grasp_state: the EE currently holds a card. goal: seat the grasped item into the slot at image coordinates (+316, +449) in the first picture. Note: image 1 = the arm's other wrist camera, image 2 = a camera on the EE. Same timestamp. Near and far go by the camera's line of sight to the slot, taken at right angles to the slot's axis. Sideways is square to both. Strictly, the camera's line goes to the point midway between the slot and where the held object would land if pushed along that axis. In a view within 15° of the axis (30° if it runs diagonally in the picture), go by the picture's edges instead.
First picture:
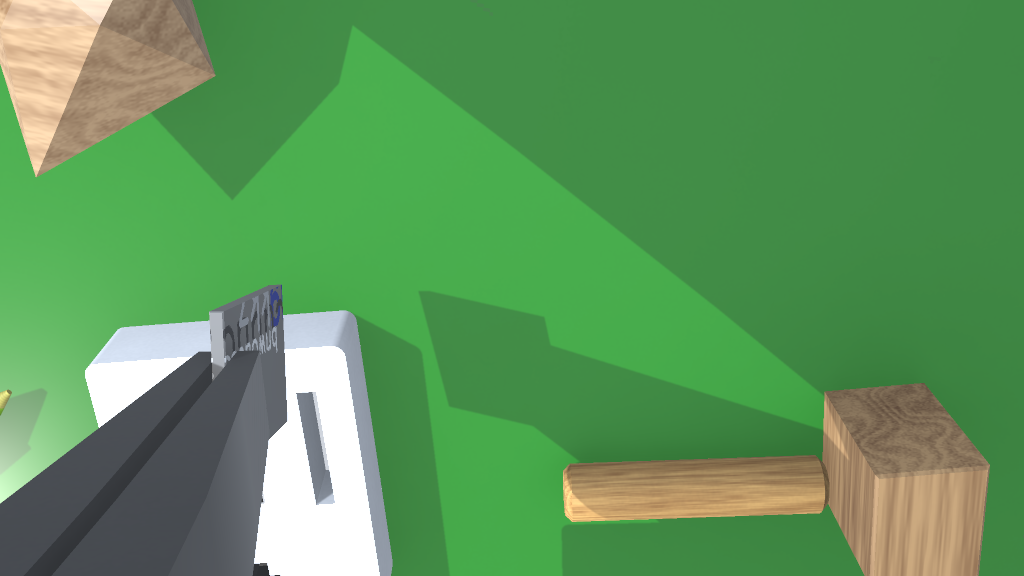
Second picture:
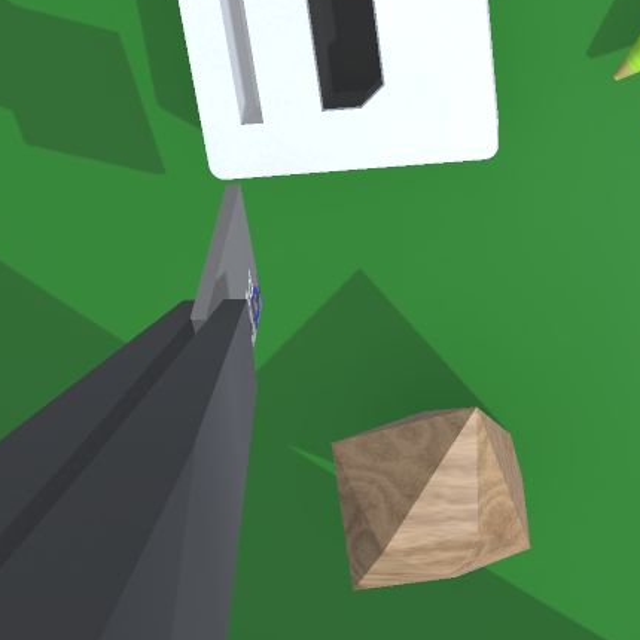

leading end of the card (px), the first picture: (279, 353)
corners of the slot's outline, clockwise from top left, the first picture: (296, 393), (316, 391), (335, 503), (316, 504)
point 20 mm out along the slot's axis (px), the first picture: (298, 508)
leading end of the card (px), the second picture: (245, 244)
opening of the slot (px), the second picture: (239, 48)
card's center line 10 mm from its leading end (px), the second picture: (236, 283)
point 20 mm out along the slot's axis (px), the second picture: (209, 75)
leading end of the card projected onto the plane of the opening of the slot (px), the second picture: (264, 212)
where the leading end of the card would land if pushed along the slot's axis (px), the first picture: (295, 316)
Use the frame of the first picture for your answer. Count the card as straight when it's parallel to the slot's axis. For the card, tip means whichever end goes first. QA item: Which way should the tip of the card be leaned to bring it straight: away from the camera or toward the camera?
The tip should be leaned 13.6° toward the camera.
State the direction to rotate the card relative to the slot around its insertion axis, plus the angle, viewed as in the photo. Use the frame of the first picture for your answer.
counterclockwise, 3.4°
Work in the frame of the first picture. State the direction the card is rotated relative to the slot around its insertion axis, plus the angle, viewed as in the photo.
clockwise, 3.4°
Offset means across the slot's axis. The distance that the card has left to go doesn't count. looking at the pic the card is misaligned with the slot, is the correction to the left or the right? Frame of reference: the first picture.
to the right
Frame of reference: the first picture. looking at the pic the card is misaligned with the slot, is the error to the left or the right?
to the left
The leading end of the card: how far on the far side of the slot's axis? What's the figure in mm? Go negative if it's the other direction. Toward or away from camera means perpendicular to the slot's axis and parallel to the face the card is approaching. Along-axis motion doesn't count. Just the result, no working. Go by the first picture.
-26
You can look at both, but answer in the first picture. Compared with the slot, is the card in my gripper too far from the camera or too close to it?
It's too close to the camera.
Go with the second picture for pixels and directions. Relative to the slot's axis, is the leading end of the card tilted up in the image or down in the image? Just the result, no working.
up
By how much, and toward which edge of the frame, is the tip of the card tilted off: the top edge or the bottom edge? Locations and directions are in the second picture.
15.7° toward the top edge
